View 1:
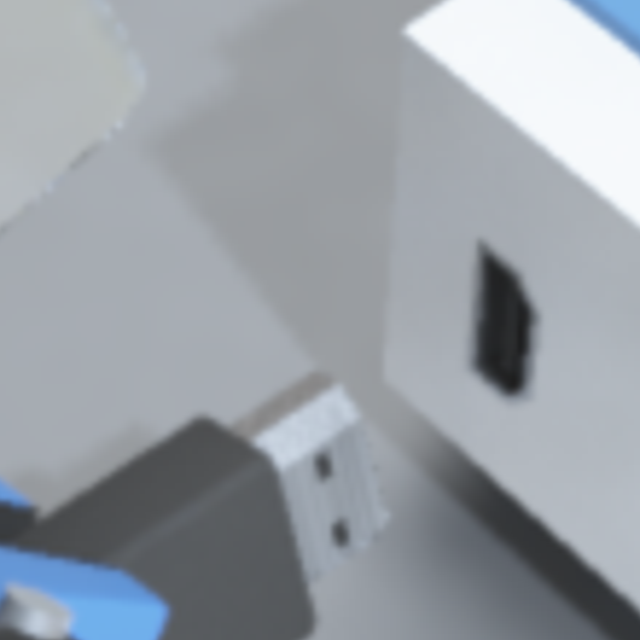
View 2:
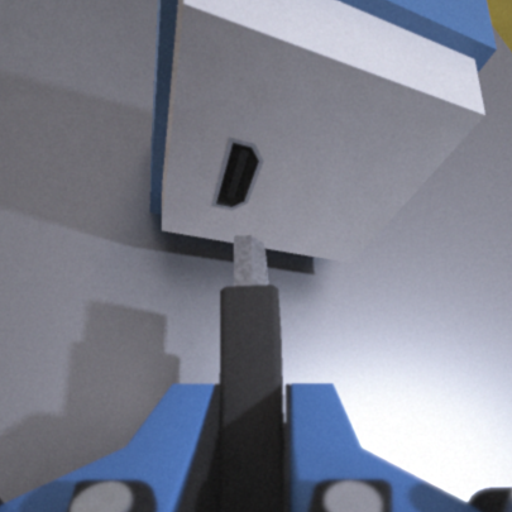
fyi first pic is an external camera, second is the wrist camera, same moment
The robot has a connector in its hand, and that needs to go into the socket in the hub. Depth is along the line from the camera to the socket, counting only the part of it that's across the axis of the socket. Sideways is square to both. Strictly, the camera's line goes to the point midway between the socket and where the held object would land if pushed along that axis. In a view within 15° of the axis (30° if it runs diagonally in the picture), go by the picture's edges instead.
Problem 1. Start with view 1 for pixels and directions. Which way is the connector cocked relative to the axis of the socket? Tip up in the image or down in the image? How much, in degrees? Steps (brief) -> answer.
Tip at (356, 457)
10 mm back along its center line: (251, 527)
If it were straight, that would be at (254, 532)
The difference has a component of 5.0 px up in the image
At about 14.46 px/mm, that's 5.0 / 14.46 = 0.3 mm
Its back end leans asin(0.3 / 10) = 2° that way, so its tip points down in the image
Final answer: down, 2°
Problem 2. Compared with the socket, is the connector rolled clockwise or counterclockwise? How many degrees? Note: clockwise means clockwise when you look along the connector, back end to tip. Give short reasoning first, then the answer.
Across its tip, its midline runs from (337, 379) to (375, 534)
Matched to the socket, that would run from (361, 398) to (351, 515)
So it's rolled about 21° counterclockwise
Final answer: counterclockwise, 21°
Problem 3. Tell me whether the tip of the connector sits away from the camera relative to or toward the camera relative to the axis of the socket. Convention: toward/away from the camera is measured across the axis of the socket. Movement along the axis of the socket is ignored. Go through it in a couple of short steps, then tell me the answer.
View 1: tip at (356, 457), socket at (504, 331)
View 2: tip at (253, 261), socket at (237, 179)
Let g be the gap along the axis, d the offset away from view 1's camera, and s the offset downward in view 1
s ≈ 1.1 mm
In view 1 it looks 14.1 mm out along the axis: 0.89 g + 0.46 d = 14.1
In view 2 it looks 2.1 mm across the axis (right is positive): -0.66 d + 0.75 s = 2.1
Solving: g = 16.8 mm, d = -1.9 mm
Final answer: toward
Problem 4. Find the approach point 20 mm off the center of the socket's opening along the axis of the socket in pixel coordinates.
(306, 474)
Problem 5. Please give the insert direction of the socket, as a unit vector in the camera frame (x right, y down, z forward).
[0.80, -0.44, 0.40]
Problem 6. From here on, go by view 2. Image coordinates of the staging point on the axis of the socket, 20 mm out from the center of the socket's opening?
(240, 281)
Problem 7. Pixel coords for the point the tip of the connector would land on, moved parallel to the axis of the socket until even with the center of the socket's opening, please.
(249, 176)
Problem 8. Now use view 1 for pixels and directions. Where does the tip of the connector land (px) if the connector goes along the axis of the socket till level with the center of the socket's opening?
(523, 336)
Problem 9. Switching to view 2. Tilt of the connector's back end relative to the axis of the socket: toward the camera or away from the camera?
toward
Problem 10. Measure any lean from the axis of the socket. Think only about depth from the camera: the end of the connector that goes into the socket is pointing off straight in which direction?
Away from the camera
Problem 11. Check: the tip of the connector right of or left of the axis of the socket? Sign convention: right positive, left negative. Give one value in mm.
2.2
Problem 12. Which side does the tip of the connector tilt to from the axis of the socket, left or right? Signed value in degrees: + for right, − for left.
1
